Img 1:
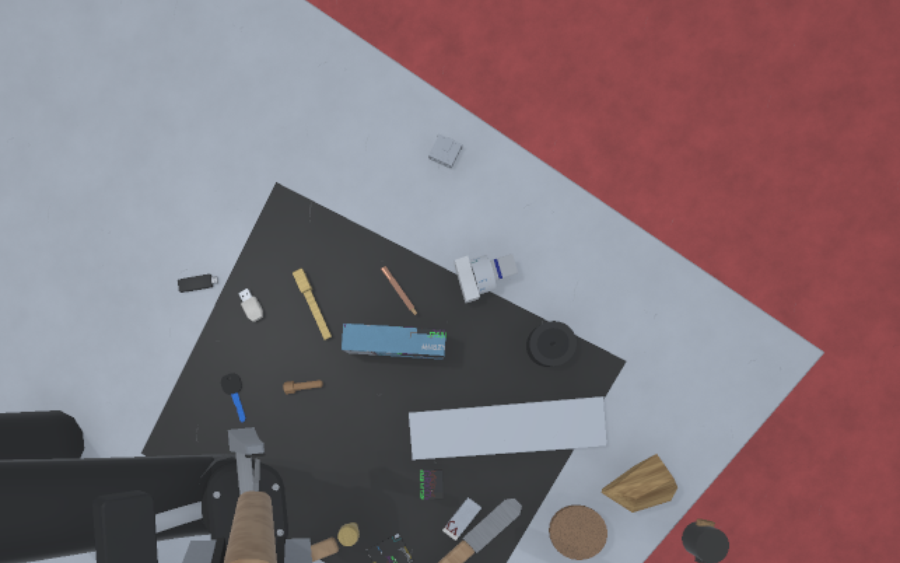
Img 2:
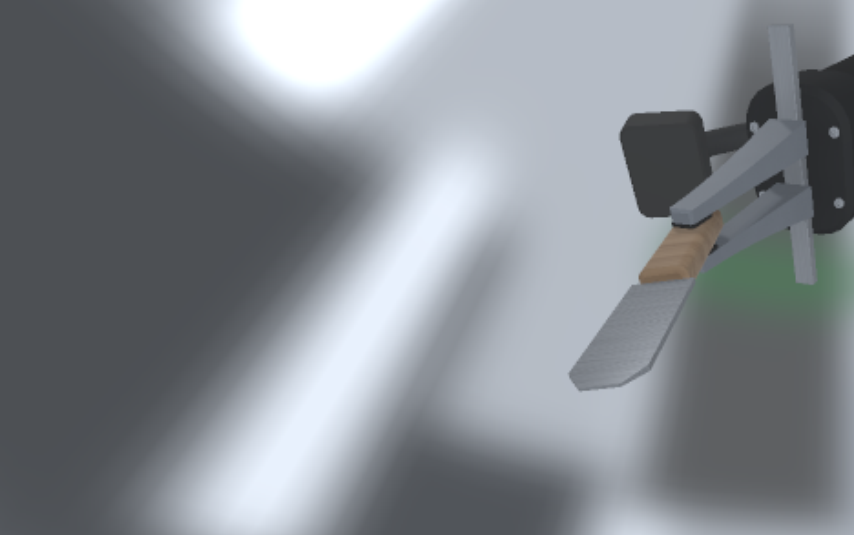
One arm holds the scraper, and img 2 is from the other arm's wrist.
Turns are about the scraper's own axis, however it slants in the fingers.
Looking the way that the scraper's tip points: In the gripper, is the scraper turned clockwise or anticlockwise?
Clockwise
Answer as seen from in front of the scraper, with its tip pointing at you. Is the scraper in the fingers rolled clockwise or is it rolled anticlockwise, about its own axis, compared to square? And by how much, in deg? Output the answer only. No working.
4 degrees anticlockwise
